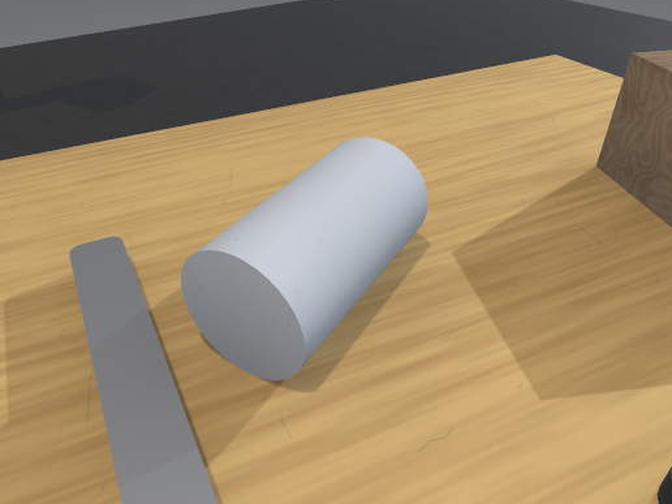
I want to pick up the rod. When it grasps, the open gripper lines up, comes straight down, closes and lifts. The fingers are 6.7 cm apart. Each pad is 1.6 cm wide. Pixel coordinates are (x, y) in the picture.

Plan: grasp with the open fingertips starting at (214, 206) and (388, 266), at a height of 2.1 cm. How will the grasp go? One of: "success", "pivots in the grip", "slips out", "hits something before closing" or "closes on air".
success
